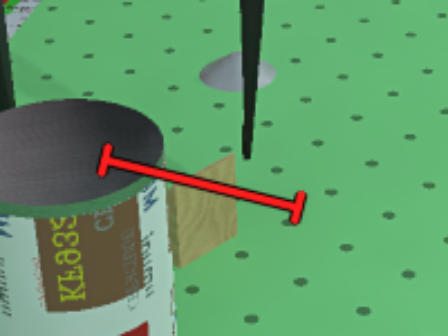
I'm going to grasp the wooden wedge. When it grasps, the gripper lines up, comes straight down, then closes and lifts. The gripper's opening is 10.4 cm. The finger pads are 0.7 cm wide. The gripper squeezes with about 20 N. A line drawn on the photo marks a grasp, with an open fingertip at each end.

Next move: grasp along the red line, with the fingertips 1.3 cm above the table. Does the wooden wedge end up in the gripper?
No.
